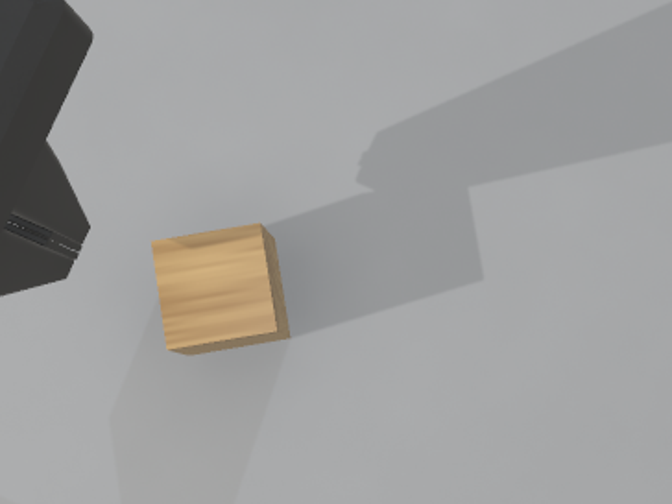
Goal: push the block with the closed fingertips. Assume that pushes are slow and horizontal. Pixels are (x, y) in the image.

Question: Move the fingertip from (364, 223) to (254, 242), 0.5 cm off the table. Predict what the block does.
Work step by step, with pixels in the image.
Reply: In the image, it goes mostly left.
The center of mass is at (223, 291). Projected to the push's height, it's at (230, 295).
The push's line passes above the center of mass.
Pushing left, above the center of mass, turns it counterclockwise.
Answer: It slides, and turns counterclockwise by about 30° (seen from above).
